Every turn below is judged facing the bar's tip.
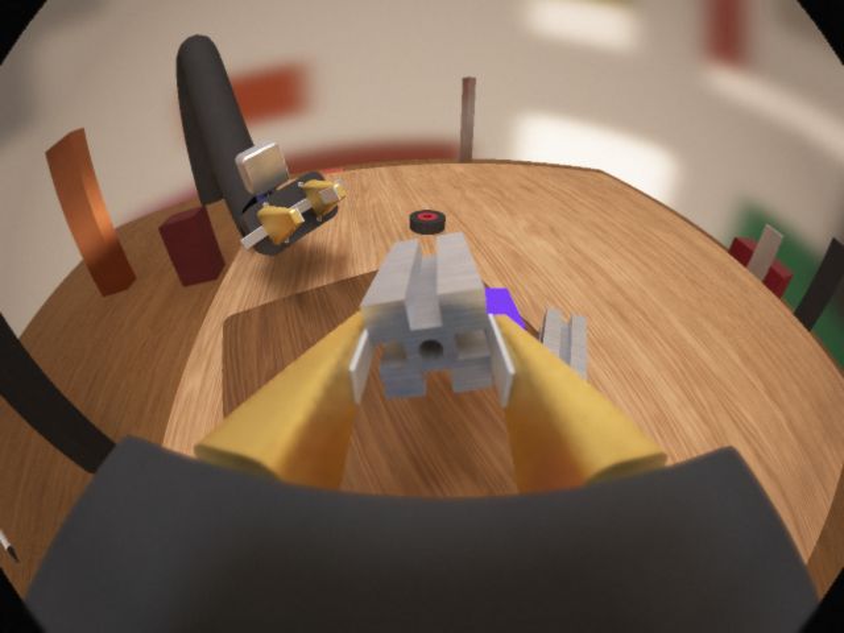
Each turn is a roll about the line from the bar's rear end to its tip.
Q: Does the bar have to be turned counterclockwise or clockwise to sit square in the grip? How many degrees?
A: counterclockwise, 11 degrees

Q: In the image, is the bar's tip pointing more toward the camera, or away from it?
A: away

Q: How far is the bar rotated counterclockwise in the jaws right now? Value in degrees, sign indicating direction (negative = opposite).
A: -11
